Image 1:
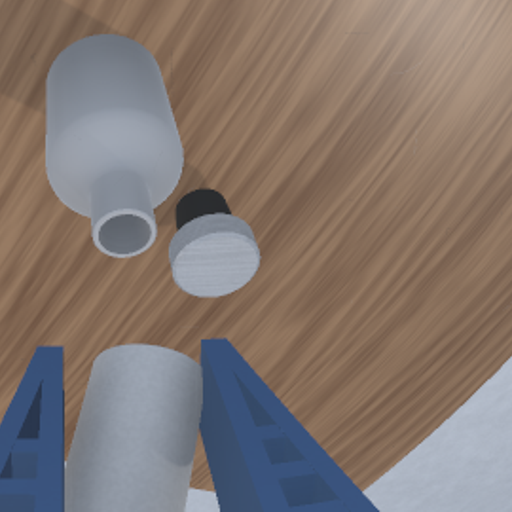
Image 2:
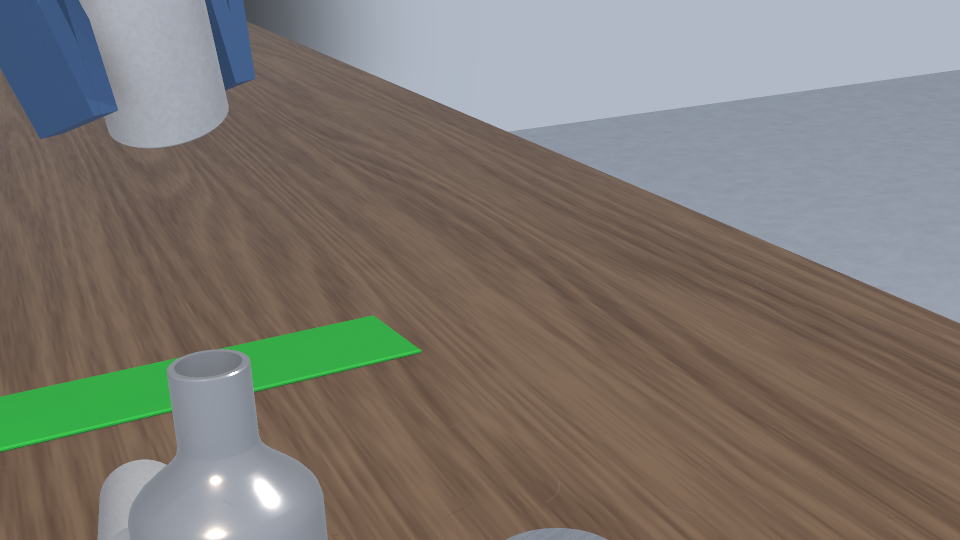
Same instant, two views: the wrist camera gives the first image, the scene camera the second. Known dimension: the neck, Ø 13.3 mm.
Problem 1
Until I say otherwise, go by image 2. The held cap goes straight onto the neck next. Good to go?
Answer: Not yet. Tilt the held cap's rear end 6° right and 17° away from the camera, pivoting on its leading end. Move the held cap 1.1 mm right and 2.6 mm towards the camera. Then slide it straight on.
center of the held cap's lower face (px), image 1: (149, 372)
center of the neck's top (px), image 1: (124, 234)
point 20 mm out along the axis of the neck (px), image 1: (133, 302)
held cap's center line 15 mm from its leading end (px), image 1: (132, 452)
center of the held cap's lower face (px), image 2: (169, 118)
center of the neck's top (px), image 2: (208, 363)
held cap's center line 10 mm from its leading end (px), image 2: (154, 59)
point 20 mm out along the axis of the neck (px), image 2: (193, 245)
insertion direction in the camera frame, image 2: [0.05, 0.95, 0.31]
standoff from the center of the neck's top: 39.7 mm
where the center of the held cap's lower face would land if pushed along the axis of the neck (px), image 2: (200, 359)
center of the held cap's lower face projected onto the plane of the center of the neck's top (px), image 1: (128, 224)
